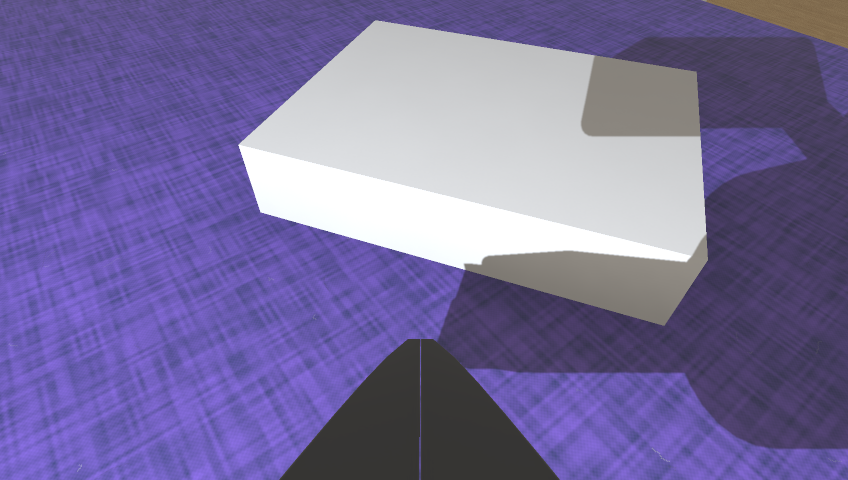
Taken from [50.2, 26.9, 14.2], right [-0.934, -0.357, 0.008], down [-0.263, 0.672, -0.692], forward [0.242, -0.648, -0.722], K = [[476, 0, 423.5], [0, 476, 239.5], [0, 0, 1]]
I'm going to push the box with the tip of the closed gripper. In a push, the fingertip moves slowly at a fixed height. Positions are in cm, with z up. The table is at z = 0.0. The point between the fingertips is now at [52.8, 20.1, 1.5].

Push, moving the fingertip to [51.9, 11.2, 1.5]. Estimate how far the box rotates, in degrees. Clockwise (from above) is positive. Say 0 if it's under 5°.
-13
